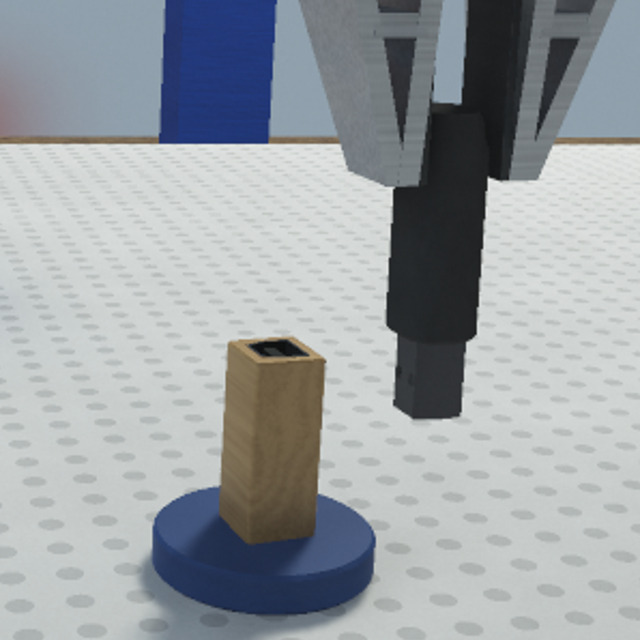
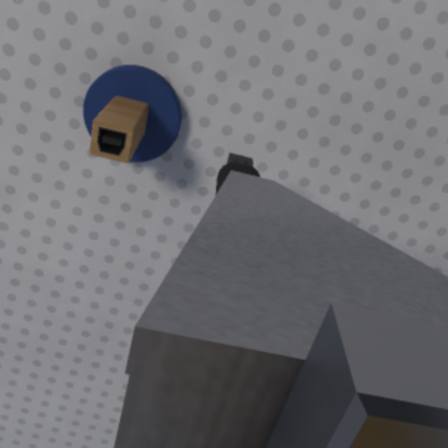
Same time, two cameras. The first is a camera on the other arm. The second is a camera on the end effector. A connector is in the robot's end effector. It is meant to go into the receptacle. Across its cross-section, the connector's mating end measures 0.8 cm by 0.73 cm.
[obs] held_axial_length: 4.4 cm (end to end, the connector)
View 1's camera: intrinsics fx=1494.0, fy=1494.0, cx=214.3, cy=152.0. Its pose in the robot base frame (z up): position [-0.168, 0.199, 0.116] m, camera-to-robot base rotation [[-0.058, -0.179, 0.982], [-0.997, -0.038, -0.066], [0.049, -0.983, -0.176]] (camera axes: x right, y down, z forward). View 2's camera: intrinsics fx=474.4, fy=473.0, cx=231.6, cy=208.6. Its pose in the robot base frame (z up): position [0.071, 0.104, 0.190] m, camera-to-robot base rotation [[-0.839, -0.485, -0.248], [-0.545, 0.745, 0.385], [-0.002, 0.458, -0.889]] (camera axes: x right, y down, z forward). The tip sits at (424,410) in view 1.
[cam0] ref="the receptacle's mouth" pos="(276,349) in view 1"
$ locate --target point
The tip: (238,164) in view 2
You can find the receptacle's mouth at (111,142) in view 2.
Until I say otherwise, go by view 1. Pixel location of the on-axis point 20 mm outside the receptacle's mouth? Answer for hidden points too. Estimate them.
(282,235)
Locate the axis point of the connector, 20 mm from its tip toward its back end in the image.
(433,277)
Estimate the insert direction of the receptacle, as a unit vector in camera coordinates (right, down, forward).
[-0.05, 0.98, 0.18]
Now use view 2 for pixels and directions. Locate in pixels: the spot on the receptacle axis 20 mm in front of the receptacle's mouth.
(96,164)
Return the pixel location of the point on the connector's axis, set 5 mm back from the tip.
(238,170)
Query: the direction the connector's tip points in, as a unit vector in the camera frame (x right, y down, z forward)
[0.00, -0.47, 0.88]
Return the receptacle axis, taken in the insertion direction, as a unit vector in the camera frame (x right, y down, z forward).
[0.00, -0.46, 0.89]
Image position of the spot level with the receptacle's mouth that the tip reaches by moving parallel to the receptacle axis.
(238,160)
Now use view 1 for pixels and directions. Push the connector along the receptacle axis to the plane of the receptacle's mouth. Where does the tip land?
(422,435)
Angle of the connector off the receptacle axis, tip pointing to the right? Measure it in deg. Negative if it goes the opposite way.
0.5
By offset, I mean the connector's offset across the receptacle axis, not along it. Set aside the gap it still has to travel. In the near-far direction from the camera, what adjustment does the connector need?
Move it farther from the camera.
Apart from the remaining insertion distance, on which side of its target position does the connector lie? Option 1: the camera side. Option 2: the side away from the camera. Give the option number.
1
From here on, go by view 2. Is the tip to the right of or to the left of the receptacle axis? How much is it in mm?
42.3 mm right
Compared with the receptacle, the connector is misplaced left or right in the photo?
Right
